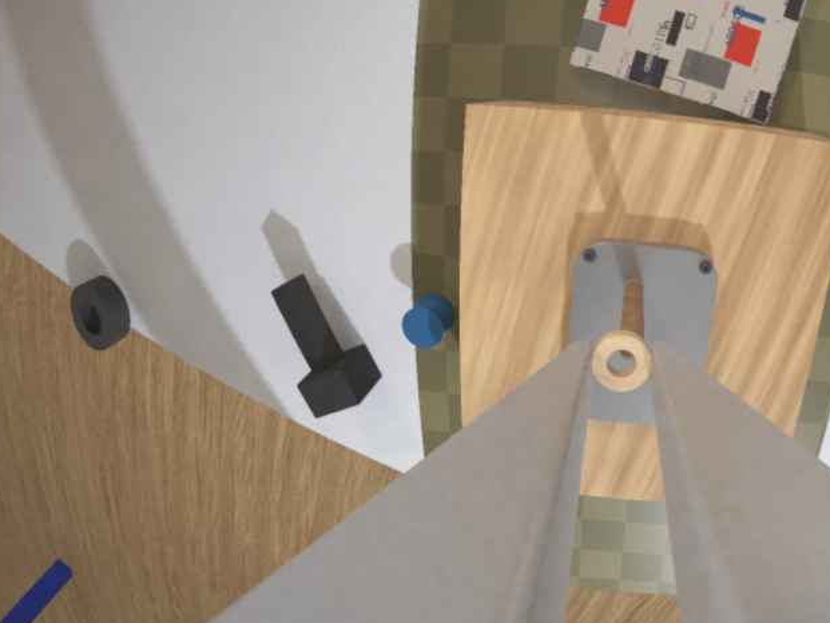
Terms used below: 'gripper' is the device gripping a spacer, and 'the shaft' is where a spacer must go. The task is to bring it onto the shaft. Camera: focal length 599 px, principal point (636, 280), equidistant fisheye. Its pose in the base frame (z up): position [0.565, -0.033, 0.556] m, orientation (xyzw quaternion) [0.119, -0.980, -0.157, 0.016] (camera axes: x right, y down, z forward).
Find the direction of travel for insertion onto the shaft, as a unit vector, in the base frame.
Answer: [0.00, 0.00, -1.00]
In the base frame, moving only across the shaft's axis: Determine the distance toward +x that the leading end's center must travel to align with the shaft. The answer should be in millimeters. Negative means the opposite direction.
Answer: -2.4
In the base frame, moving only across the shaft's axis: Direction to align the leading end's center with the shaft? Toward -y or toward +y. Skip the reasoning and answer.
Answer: -y
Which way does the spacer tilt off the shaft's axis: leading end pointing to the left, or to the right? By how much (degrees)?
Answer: left, 1°
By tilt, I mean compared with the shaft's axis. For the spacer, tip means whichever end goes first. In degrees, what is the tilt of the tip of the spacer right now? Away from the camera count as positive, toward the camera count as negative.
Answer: +9°
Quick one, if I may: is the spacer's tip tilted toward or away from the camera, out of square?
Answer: Away
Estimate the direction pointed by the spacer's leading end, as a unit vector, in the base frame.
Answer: [-0.01, 0.16, -0.99]
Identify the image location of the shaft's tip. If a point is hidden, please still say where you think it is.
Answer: (631, 351)
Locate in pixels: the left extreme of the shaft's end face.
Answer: (622, 351)
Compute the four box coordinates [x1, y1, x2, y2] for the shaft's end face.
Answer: [622, 343, 640, 359]
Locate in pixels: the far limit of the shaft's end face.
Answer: (631, 359)
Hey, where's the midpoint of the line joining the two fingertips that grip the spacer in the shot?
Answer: (621, 362)
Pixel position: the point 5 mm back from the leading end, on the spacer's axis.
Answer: (621, 362)
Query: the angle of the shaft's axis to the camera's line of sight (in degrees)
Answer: 25°
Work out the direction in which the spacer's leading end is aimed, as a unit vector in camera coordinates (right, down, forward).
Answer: [-0.02, -0.16, 0.99]
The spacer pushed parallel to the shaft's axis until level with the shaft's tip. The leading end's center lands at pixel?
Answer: (621, 353)
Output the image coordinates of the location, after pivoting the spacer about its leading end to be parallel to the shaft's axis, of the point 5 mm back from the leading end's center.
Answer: (621, 365)
